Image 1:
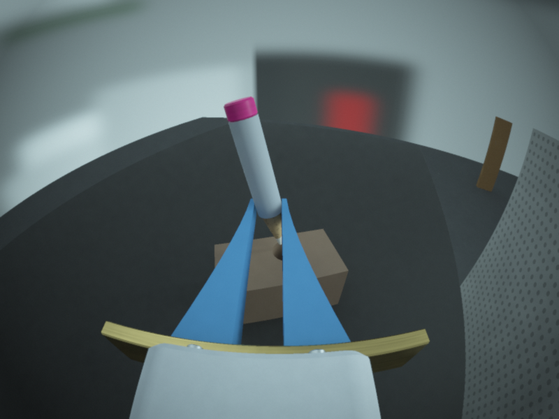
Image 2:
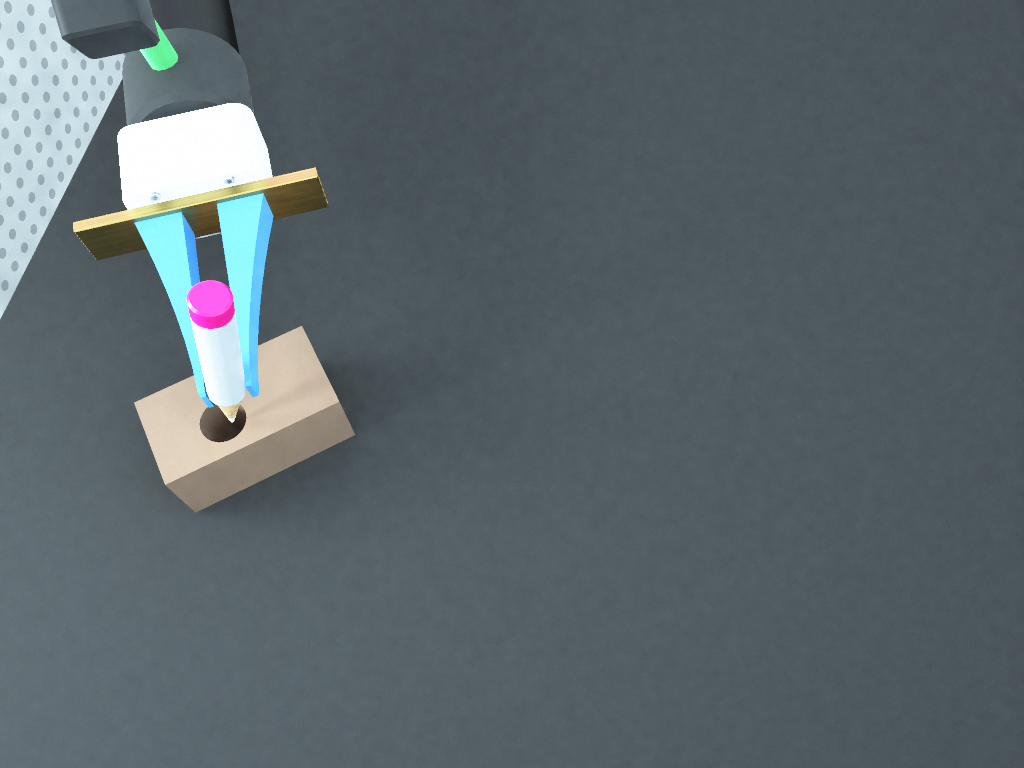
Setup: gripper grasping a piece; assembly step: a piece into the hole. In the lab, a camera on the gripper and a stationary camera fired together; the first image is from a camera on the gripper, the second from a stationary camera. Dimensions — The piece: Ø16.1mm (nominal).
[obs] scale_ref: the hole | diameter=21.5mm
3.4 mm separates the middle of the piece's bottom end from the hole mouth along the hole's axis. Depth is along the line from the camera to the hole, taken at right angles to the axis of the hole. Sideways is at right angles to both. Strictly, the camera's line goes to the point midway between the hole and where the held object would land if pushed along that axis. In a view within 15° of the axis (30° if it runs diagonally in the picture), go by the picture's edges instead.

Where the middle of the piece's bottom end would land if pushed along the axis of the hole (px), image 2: (234, 423)
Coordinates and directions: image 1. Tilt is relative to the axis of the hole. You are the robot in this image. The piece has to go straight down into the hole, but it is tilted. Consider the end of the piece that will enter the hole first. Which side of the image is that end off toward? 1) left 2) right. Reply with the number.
2
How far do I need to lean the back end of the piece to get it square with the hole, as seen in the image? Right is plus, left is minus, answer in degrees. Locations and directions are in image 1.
13°
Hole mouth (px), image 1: (287, 250)
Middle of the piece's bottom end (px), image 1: (280, 244)
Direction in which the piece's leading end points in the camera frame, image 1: [0.22, 0.81, 0.54]
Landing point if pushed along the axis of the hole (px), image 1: (280, 247)
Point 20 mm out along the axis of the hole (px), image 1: (288, 227)
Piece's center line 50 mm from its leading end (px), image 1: (261, 181)
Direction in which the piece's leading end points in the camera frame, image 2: [-0.18, 0.49, 0.85]
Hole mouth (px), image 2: (223, 420)
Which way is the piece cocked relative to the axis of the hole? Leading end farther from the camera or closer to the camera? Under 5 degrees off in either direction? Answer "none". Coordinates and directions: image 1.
none
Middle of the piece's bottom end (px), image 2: (232, 420)
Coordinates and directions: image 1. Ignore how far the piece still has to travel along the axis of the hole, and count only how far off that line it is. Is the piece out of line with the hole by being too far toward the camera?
No
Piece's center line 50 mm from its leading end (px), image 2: (222, 364)
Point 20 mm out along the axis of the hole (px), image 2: (208, 402)
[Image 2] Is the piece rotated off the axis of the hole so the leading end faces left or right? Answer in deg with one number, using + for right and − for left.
-12
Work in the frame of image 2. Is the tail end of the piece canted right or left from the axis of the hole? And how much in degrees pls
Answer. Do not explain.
Right, 12 degrees
